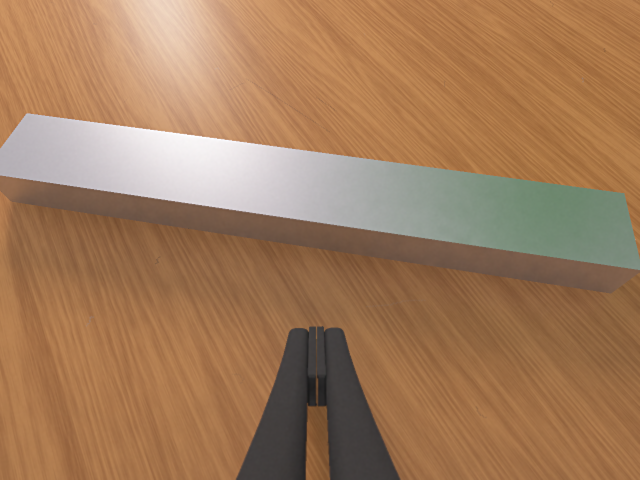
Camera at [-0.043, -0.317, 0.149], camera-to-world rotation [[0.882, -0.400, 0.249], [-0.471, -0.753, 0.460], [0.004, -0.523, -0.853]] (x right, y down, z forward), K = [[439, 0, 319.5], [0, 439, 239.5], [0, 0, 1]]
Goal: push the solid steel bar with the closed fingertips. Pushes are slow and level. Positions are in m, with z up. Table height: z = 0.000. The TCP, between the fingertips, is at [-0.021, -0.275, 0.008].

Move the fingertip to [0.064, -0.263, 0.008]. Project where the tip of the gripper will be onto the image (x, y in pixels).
[493, 213]

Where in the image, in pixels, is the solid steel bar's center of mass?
[300, 197]

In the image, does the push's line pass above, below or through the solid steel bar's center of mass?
Below it

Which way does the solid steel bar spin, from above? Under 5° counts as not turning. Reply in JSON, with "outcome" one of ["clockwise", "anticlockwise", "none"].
{"outcome": "anticlockwise"}
